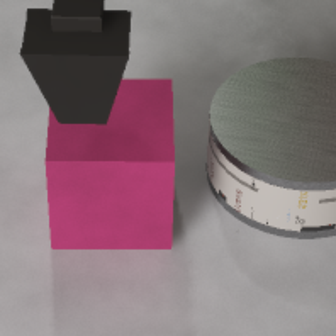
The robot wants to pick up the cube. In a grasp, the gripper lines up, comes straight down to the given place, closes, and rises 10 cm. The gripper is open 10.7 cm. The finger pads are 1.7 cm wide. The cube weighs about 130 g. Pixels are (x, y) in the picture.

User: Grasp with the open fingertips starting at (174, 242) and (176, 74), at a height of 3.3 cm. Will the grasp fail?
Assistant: No
